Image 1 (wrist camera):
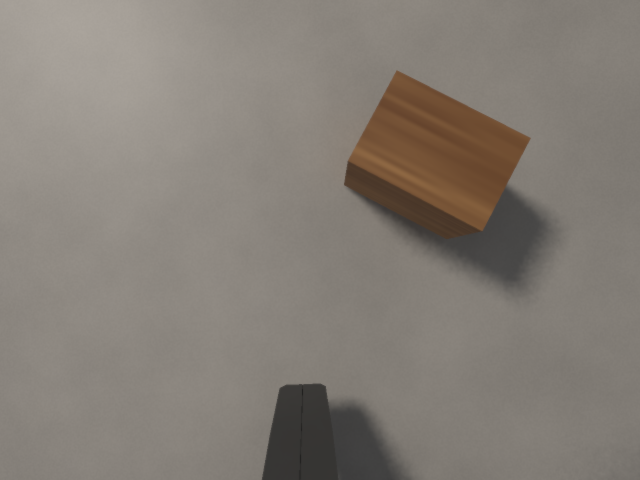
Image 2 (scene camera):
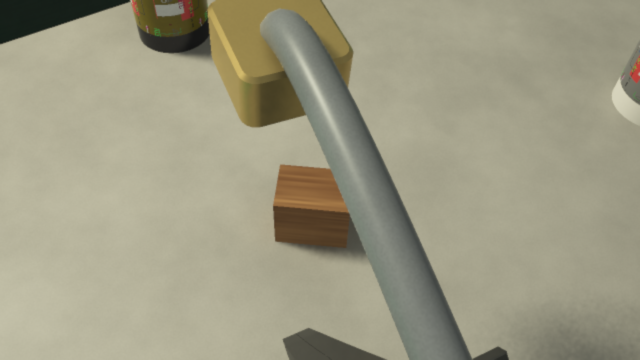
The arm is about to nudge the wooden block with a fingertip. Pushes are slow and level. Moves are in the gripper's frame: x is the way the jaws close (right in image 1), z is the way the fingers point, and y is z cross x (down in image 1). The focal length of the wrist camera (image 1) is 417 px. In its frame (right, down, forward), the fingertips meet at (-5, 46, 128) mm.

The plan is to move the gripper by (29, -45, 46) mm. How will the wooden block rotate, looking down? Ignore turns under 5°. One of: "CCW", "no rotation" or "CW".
CW

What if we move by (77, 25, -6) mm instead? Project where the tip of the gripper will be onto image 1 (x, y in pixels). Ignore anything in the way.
(539, 433)
